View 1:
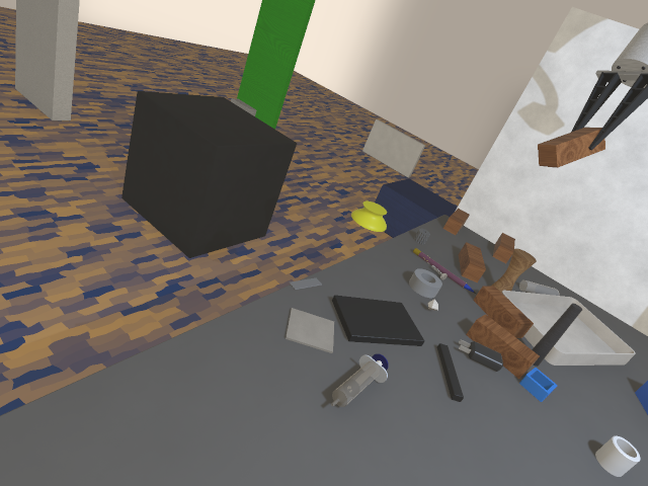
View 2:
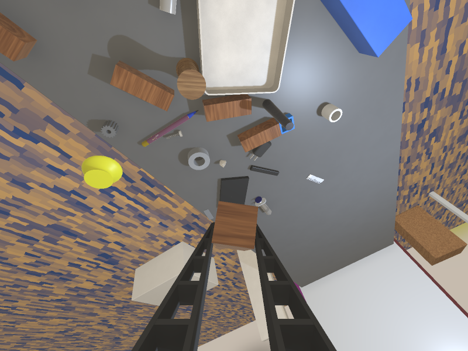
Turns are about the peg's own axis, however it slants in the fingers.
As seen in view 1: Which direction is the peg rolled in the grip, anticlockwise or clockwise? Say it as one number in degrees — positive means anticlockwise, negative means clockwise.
8
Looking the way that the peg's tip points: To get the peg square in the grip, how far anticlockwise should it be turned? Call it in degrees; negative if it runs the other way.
8
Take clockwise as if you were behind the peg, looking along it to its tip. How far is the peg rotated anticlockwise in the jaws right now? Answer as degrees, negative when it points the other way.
-8
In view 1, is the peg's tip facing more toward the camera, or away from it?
toward
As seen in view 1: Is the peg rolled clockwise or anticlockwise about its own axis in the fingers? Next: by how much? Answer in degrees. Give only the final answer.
anticlockwise, 8°
